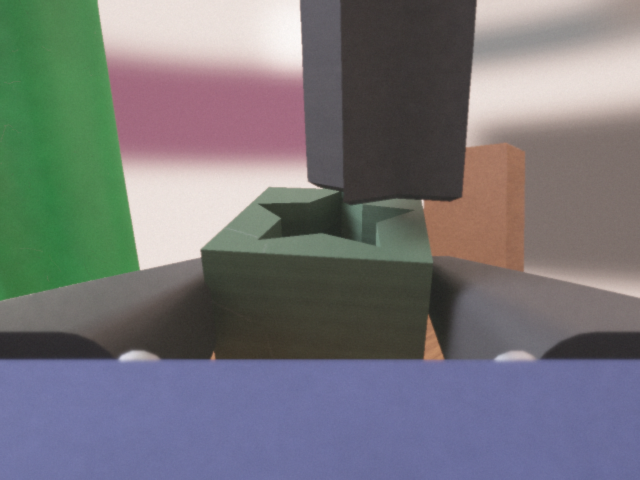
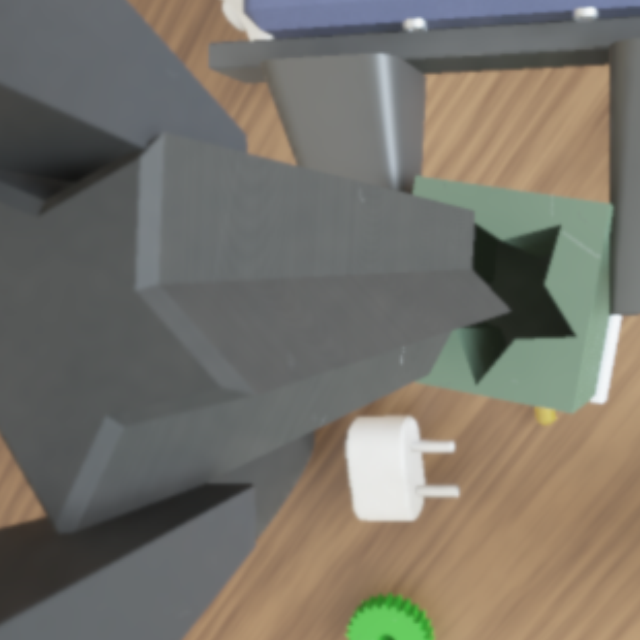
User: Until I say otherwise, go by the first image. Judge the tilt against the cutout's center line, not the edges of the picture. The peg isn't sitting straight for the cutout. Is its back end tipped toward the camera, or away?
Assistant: Away

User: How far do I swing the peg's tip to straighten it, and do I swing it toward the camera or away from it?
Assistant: 4°, away from the camera

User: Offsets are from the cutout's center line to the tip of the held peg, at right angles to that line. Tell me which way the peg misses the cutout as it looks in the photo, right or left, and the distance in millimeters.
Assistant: Right, 12 millimeters

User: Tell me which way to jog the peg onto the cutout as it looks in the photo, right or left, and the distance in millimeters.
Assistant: Left, 12 millimeters
